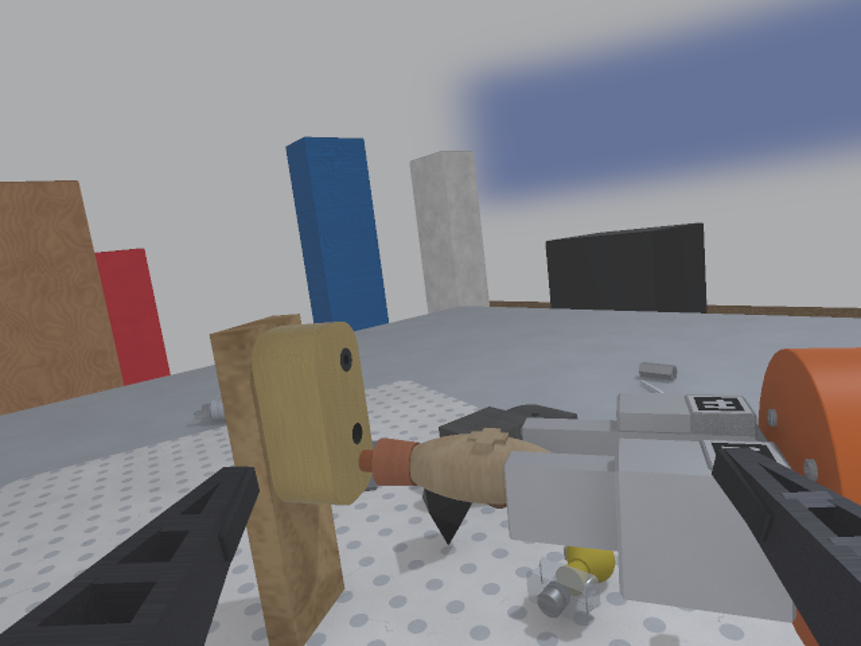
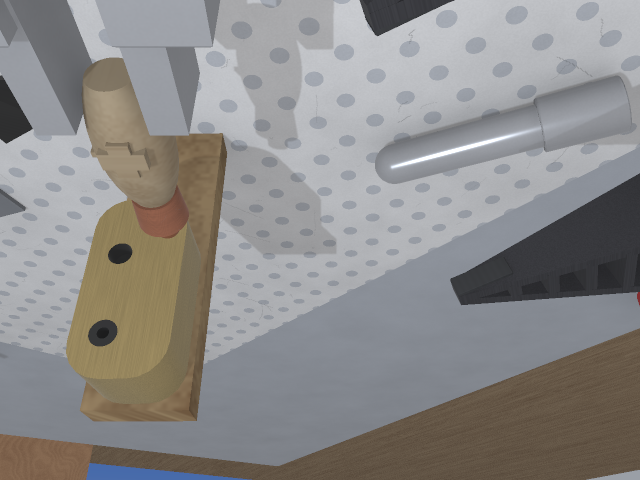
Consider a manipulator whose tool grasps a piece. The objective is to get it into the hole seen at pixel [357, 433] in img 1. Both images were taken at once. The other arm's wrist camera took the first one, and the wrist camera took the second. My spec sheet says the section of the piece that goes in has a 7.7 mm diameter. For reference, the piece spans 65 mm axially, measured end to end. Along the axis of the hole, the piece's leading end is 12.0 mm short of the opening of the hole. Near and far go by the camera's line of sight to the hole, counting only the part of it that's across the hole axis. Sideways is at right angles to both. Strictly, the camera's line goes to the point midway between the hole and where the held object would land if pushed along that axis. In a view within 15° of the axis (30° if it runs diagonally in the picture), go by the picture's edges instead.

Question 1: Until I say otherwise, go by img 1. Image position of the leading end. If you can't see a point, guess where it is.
[363, 460]
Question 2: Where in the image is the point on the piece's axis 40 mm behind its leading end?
[474, 467]
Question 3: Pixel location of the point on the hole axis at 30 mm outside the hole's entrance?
[429, 434]
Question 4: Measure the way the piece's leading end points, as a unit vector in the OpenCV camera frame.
[-0.94, 0.03, 0.35]
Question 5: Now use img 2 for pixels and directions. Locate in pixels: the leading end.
[168, 229]
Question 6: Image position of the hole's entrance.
[120, 253]
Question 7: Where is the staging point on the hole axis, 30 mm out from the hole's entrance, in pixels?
[89, 202]
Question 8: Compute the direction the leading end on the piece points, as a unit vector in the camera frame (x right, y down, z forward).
[0.00, 0.56, 0.83]
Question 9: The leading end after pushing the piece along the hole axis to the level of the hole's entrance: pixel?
[176, 248]
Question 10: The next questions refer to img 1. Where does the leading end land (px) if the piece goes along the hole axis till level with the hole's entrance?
[333, 459]
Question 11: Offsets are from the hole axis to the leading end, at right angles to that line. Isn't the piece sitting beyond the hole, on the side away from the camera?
No
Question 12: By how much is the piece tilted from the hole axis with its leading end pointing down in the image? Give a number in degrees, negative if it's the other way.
-2
